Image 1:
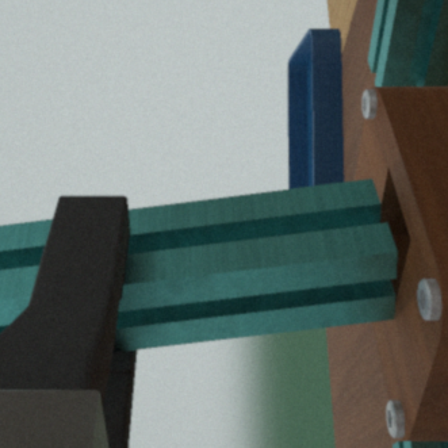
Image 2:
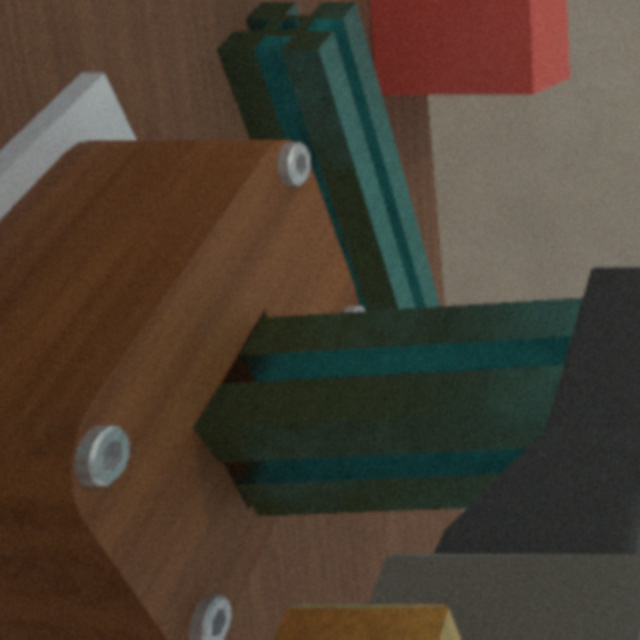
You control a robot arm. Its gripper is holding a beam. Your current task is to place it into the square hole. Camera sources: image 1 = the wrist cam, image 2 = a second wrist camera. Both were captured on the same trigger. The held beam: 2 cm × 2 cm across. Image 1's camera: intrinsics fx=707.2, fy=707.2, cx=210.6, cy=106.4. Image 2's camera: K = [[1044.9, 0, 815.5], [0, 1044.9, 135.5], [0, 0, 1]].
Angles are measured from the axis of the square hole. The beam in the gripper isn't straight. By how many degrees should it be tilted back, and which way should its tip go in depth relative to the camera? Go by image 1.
3.7°, tip away from the camera
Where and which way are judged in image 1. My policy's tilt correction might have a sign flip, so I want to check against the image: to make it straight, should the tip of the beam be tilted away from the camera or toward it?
The tip should be tilted away from the camera.
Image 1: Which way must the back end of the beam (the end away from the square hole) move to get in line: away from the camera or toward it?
Toward it
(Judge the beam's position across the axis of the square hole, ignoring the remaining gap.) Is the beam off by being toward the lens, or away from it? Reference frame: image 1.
Toward the lens, 0.7 mm.
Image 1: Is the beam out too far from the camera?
No
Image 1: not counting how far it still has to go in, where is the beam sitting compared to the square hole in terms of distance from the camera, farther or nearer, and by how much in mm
nearer, 0.7 mm
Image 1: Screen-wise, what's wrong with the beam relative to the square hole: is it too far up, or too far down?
It's too far down on the screen.
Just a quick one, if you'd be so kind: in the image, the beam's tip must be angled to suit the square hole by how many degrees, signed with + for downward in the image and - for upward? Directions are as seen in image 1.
+6.9°
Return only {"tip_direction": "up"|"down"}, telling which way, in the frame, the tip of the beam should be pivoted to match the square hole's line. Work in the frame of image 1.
{"tip_direction": "down"}
